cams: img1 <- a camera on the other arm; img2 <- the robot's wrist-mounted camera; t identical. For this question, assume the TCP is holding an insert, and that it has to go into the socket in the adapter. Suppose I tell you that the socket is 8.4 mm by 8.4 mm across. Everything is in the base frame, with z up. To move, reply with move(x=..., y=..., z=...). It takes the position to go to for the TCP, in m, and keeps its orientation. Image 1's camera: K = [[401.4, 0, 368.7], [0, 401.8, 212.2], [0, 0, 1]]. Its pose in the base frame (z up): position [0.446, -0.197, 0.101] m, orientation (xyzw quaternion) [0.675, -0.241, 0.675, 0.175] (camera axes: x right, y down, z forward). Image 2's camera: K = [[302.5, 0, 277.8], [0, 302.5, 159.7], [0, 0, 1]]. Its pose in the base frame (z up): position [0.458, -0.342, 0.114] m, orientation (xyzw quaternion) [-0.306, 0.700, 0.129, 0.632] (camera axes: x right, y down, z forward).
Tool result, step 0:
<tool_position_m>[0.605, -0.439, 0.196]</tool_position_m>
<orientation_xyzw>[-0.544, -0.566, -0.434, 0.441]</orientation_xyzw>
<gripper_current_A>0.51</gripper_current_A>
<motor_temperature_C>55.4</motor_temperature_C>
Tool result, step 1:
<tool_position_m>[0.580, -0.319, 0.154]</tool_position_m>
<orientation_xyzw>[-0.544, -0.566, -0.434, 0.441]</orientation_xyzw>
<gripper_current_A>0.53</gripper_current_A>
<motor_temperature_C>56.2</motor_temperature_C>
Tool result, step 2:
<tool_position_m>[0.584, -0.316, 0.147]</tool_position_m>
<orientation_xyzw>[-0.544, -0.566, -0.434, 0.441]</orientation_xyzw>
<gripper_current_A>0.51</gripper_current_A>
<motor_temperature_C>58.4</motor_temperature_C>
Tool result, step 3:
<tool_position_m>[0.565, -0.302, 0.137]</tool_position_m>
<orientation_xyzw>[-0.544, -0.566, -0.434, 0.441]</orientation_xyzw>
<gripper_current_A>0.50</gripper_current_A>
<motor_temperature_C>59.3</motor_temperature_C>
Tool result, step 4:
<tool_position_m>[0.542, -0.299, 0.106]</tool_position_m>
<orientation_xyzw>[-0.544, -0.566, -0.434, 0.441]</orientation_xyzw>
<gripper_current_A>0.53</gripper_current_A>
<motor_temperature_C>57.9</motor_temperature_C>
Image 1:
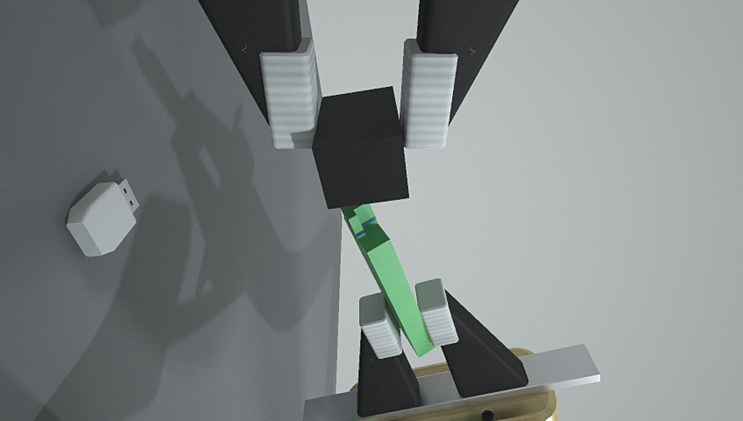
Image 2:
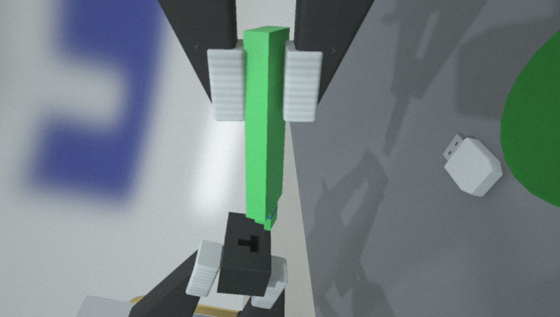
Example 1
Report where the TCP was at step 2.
[0.584, -0.316, 0.147]
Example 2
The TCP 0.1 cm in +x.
move(x=0.543, y=-0.299, z=0.106)
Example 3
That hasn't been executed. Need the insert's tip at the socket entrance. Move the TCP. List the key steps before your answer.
Now at [0.542, -0.299, 0.106]
Move by [-0.003, 0.010, 0.004]
x: 0.542 - 0.003 = 0.539
y: -0.299 + 0.010 = -0.289
z: 0.106 + 0.004 = 0.110
Answer: move(x=0.539, y=-0.289, z=0.110)
